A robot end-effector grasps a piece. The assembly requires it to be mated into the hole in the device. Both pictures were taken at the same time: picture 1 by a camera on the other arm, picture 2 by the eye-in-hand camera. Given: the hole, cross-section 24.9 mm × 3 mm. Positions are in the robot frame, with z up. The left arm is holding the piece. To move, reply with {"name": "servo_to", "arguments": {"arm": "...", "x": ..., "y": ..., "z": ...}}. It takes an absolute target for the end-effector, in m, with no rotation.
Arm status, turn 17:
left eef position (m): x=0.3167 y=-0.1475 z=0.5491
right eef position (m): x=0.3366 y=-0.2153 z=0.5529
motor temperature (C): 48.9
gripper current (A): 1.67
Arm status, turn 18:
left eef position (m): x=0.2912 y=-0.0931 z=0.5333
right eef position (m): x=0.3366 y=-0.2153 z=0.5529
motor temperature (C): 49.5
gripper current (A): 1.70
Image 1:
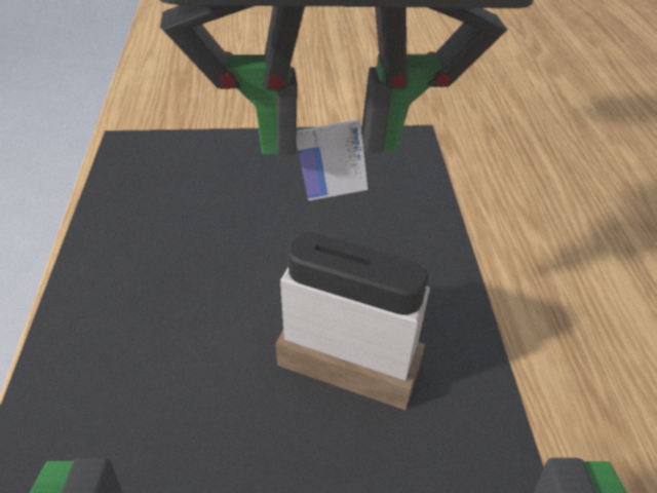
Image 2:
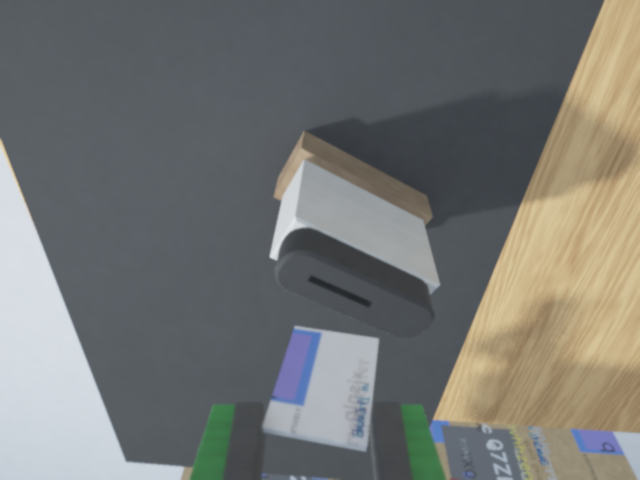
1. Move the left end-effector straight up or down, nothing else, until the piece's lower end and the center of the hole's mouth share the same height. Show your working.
Now at x=0.2912 y=-0.0931 z=0.5333
Move by x=0.0000 y=0.0000 z=-0.0267
x: 0.2912 + 0.0000 = 0.2912
y: -0.0931 + 0.0000 = -0.0931
z: 0.5333 - 0.0267 = 0.5066
So: {"name": "servo_to", "arguments": {"arm": "left", "x": 0.2912, "y": -0.0931, "z": 0.5066}}
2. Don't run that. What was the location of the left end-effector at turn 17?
x=0.3167 y=-0.1475 z=0.5491
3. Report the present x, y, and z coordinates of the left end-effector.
x=0.2912 y=-0.0931 z=0.5333
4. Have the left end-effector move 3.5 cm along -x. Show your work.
Now at x=0.2912 y=-0.0931 z=0.5333
Move by x=-0.0350 y=0.0000 z=0.0000
x: 0.2912 - 0.0350 = 0.2562
y: -0.0931 + 0.0000 = -0.0931
z: 0.5333 + 0.0000 = 0.5333
So: {"name": "servo_to", "arguments": {"arm": "left", "x": 0.2562, "y": -0.0931, "z": 0.5333}}
